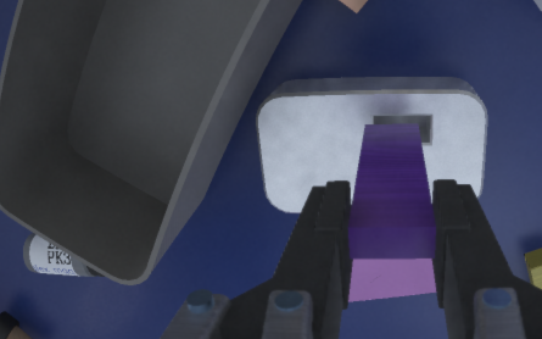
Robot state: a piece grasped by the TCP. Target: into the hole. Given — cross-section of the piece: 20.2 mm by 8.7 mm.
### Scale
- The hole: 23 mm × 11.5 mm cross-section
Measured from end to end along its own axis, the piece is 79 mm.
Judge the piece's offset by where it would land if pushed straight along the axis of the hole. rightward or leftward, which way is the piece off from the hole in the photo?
leftward
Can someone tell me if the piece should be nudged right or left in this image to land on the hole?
It should be nudged right.
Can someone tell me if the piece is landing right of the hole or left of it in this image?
It's landing left of it.
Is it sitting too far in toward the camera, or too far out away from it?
Too far in toward the camera
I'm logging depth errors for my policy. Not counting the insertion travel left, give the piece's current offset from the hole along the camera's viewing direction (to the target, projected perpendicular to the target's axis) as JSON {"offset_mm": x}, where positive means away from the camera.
{"offset_mm": -1.5}
